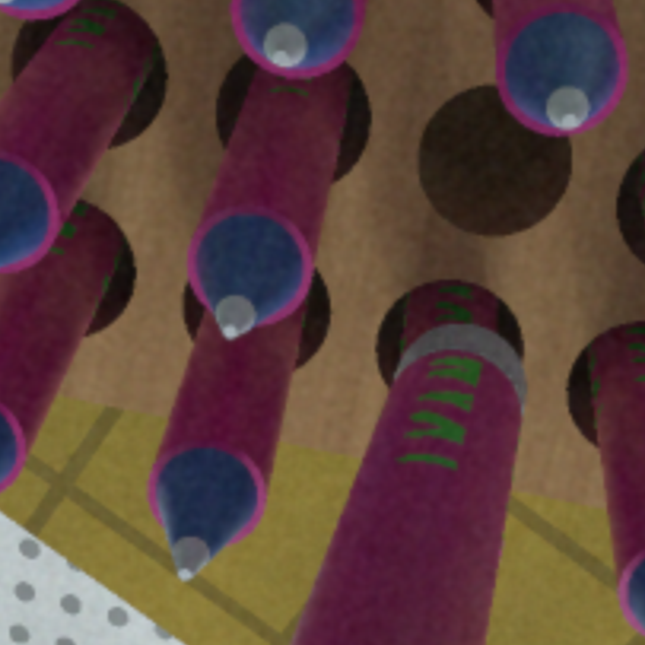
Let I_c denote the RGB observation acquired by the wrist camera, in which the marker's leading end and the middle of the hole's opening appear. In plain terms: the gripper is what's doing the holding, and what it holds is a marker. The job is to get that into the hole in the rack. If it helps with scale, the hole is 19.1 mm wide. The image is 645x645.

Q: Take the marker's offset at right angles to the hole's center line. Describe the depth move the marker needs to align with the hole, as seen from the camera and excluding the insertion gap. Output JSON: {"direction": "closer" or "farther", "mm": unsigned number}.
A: {"direction": "closer", "mm": 2}
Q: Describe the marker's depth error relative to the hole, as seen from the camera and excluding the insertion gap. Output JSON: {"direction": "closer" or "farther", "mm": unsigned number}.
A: {"direction": "farther", "mm": 2}
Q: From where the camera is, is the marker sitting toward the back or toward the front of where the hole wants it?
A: back
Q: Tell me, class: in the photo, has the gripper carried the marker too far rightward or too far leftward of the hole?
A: It has carried it too far leftward.
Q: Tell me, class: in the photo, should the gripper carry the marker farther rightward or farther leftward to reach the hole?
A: It should carry it farther rightward.
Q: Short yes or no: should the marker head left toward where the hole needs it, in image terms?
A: No
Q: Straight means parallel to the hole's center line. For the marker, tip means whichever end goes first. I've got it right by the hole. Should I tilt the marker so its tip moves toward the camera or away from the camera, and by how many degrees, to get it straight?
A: Tip toward the camera, 6°
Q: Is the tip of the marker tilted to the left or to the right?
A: The tip is tilted to the right.
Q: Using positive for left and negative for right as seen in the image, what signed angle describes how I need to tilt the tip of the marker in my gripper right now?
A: 4°
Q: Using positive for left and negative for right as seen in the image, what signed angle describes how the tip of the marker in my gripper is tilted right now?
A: -4°
